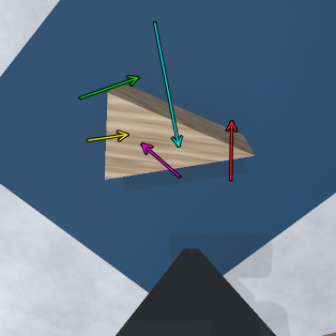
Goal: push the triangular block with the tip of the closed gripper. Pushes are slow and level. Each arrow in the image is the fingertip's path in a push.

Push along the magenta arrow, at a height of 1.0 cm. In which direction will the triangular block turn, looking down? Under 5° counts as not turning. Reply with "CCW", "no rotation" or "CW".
CW
